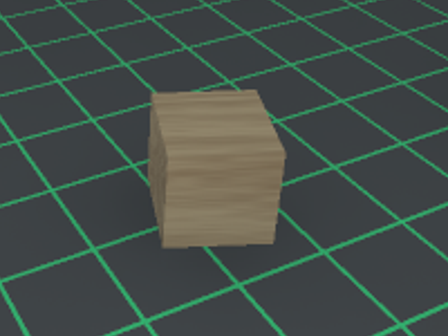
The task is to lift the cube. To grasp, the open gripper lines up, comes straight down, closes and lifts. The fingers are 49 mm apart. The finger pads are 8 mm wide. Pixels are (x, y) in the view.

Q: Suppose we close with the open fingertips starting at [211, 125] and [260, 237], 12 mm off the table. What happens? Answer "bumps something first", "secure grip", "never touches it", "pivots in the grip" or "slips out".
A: secure grip
